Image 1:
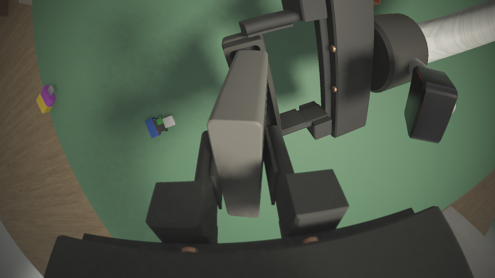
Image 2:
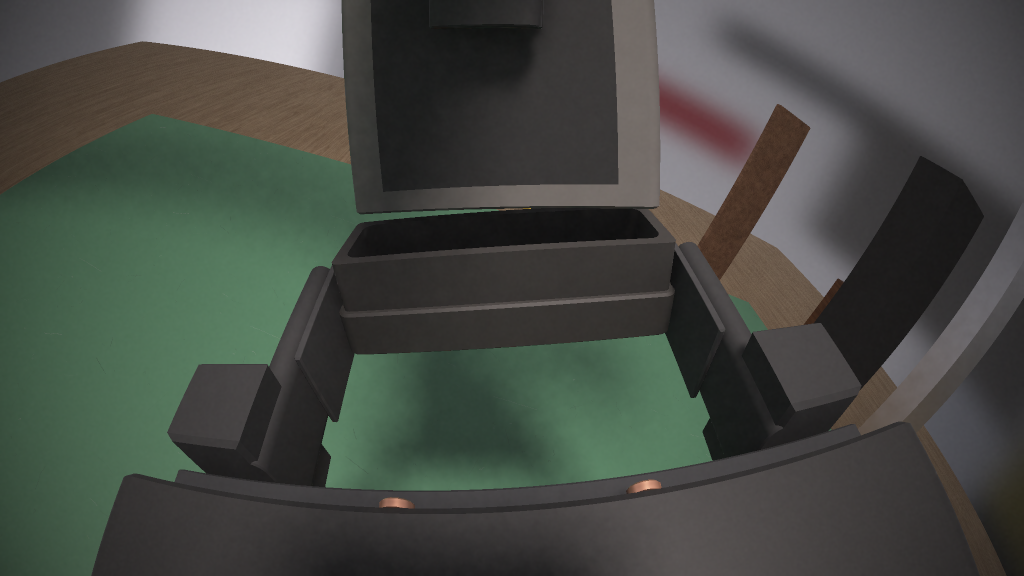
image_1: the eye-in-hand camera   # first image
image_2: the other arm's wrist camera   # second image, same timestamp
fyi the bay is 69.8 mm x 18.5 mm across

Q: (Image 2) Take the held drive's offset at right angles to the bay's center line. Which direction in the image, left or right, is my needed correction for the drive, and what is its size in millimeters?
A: Left, 0.6 mm

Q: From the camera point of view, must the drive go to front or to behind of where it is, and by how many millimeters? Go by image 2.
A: To front, 3.4 mm

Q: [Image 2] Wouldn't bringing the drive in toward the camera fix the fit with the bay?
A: Yes

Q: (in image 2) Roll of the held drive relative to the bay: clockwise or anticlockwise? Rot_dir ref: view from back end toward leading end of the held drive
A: Clockwise

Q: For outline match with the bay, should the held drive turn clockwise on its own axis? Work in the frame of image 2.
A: No

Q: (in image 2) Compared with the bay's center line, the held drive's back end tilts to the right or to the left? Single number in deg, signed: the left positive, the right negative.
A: 0

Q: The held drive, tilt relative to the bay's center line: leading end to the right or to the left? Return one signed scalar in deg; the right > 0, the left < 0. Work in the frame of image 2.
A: 0

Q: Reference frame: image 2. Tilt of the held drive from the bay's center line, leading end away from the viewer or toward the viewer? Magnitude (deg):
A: Toward, 11°

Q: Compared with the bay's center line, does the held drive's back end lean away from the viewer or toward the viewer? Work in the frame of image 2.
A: Away

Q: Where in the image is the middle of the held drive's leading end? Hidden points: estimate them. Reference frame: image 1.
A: [252, 101]

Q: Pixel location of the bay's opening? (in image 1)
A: [257, 96]

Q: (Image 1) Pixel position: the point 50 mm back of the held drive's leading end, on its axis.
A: [243, 161]

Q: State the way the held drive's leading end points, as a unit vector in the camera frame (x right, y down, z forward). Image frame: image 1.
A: [0.11, -0.70, 0.71]

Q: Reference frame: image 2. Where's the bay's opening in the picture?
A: [502, 228]

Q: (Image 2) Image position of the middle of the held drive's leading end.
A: [503, 202]

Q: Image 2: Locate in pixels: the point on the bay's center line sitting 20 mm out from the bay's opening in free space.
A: [496, 142]

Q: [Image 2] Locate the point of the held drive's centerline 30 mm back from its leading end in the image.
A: [496, 72]

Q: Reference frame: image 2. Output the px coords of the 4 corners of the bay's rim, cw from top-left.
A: [365, 225], [637, 207], [662, 237], [344, 258]

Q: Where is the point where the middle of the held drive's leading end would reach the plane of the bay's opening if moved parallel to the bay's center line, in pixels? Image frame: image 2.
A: [504, 223]

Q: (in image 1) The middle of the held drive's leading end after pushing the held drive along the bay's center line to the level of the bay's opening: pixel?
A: [251, 97]

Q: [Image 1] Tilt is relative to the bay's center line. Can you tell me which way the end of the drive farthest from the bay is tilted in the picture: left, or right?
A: Left

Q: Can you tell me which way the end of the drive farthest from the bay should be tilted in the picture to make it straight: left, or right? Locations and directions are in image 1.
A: Right
